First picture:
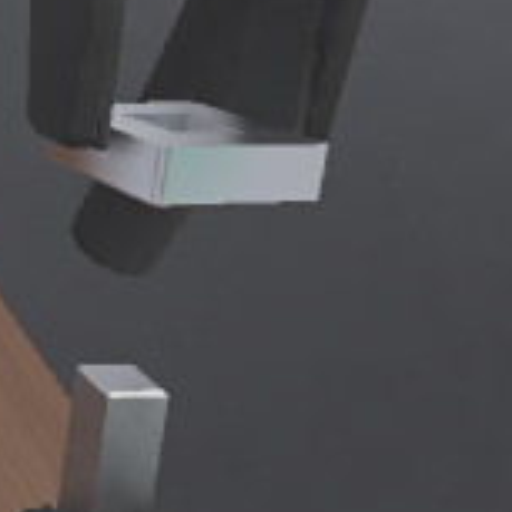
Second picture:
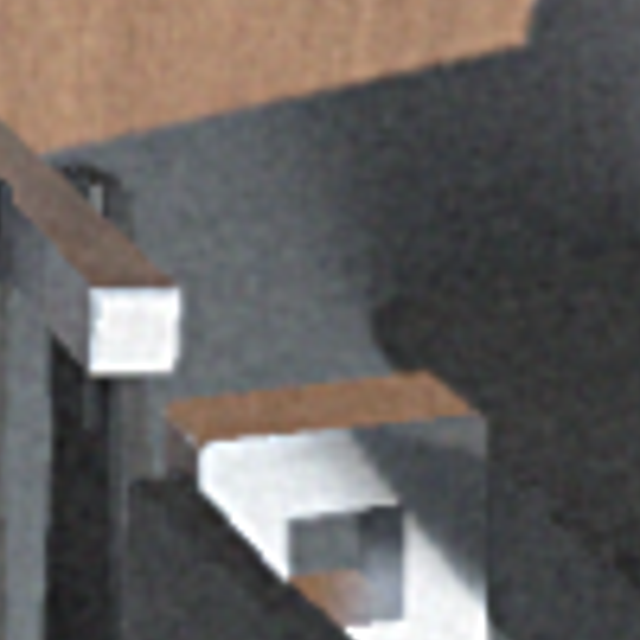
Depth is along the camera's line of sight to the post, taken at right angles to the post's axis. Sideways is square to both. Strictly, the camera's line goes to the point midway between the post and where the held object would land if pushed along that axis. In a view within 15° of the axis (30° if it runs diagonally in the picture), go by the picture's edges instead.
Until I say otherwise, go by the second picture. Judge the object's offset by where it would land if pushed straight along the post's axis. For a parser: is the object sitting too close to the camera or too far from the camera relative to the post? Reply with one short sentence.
It is too far from the camera.

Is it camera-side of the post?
No.

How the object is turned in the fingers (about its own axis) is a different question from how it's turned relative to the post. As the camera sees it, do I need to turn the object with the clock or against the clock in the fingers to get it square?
with

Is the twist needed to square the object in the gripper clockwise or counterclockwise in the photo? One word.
clockwise

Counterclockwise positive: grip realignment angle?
-6°

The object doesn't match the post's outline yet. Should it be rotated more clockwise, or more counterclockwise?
It should be rotated more clockwise.

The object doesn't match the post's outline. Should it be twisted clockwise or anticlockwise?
clockwise
